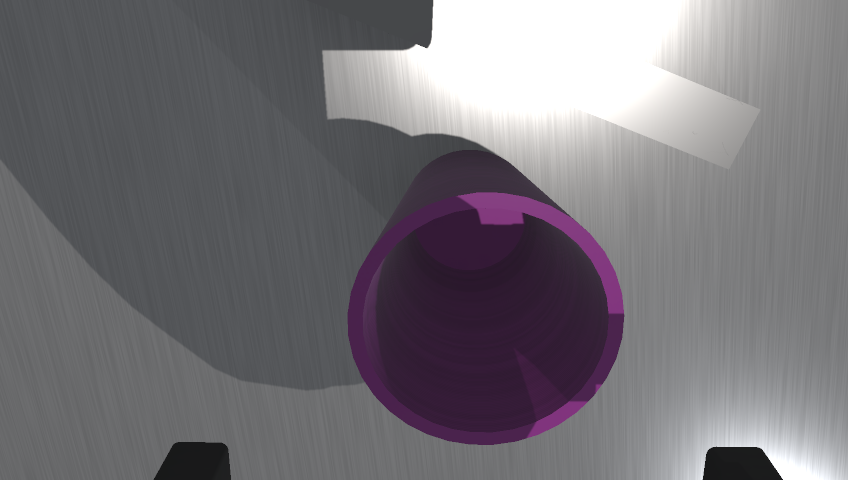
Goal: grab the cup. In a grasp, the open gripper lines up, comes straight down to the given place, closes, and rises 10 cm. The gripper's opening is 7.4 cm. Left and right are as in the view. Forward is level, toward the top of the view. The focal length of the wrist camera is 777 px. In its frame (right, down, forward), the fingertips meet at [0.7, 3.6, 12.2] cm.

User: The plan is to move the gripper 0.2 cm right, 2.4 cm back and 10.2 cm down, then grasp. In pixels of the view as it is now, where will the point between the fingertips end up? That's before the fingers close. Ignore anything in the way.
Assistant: [456, 331]

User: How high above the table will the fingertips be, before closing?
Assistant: 4.5 cm

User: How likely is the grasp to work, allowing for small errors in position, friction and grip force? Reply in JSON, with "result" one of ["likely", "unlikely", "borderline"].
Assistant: {"result": "borderline"}

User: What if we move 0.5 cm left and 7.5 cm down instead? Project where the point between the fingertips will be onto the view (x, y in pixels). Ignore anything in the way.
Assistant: [435, 290]

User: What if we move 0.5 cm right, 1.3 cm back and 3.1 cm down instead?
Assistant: [482, 433]

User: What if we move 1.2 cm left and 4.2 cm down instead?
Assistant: [402, 349]

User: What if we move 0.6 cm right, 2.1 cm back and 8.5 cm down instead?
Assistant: [475, 347]
